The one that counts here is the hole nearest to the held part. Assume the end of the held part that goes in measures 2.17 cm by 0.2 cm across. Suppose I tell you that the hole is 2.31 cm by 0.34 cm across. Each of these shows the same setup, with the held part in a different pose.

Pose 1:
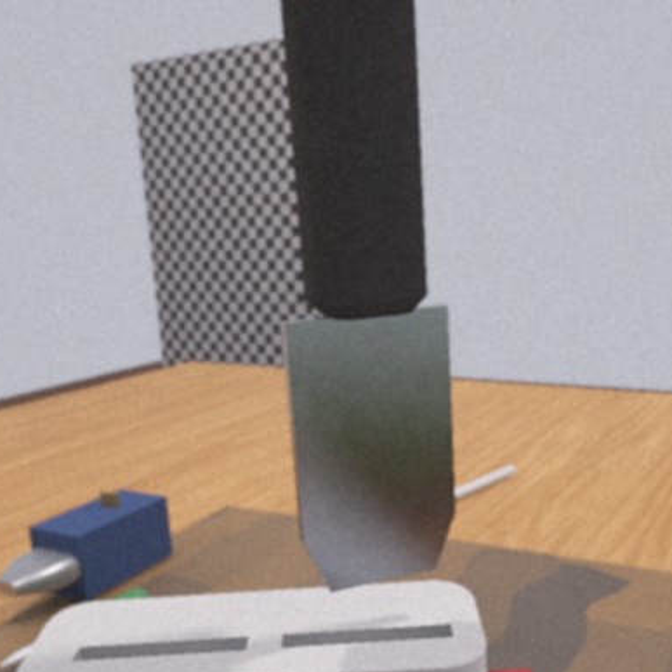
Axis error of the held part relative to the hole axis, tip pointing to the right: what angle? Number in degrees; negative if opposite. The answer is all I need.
0
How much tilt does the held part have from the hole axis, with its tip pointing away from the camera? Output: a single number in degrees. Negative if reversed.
-3
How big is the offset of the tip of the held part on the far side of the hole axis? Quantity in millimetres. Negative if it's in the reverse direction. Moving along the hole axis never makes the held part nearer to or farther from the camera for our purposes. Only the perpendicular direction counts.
3
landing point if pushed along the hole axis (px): [385, 624]
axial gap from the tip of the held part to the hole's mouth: 7 mm

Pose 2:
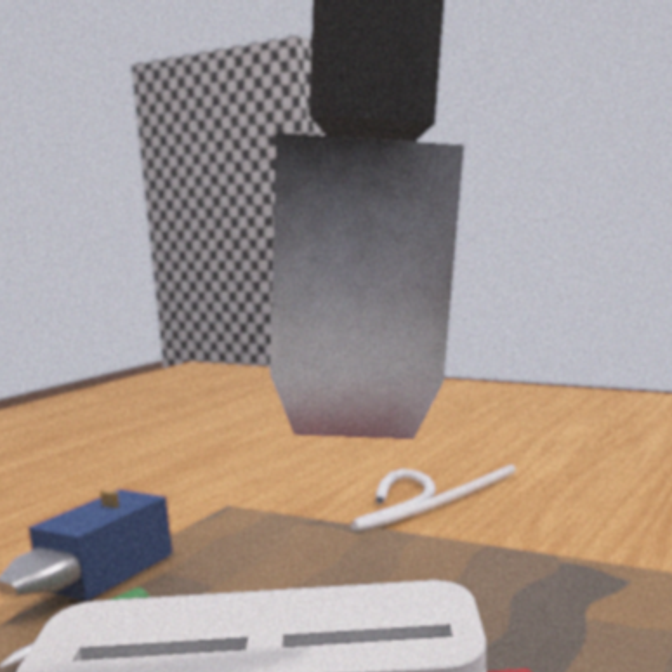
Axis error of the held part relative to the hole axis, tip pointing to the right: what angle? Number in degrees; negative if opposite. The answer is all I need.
-6
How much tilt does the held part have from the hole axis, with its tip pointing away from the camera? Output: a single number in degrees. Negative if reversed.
0
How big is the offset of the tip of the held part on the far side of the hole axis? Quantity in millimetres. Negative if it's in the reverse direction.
2
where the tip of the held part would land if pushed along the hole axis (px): [365, 625]
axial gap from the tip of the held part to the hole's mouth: 28 mm

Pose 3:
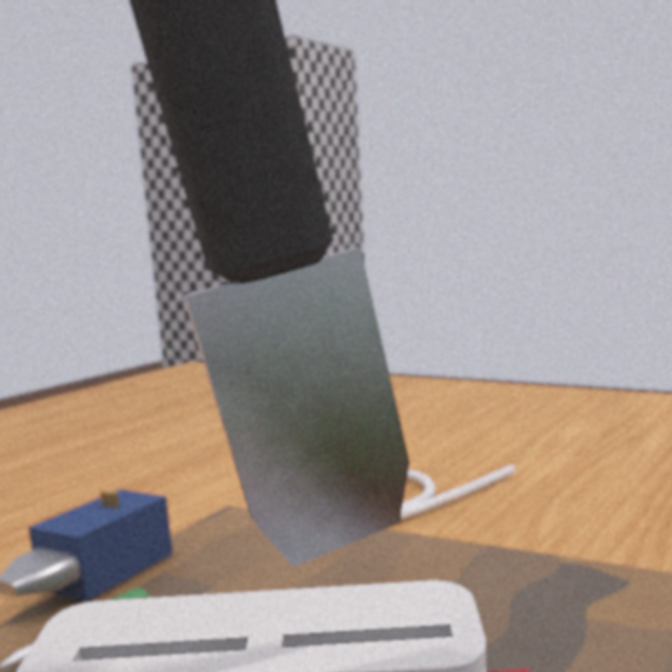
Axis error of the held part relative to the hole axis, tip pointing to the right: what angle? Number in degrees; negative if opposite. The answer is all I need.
10
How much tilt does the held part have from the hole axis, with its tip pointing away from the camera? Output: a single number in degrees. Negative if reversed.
0
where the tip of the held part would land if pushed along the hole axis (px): [352, 636]
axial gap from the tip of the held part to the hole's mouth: 14 mm

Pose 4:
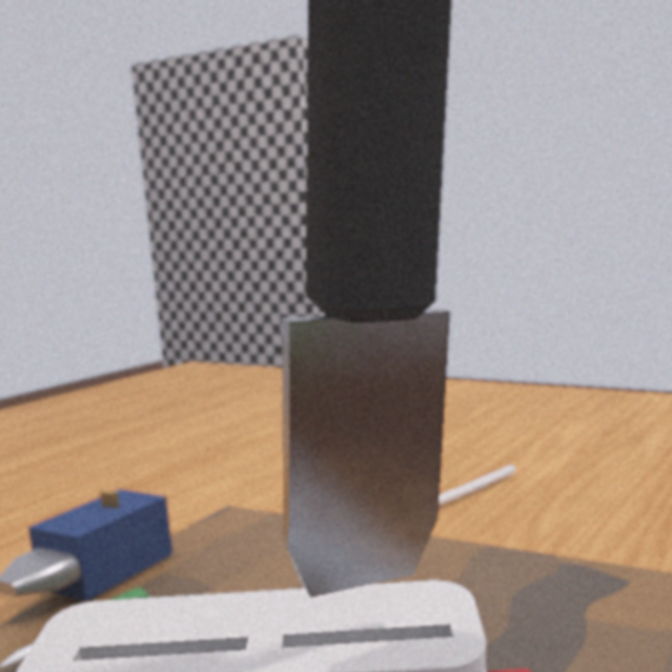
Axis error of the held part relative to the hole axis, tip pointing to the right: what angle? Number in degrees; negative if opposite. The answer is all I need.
-5
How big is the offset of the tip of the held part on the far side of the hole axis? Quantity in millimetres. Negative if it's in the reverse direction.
0
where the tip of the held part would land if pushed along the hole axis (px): [364, 634]
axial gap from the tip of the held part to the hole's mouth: 8 mm
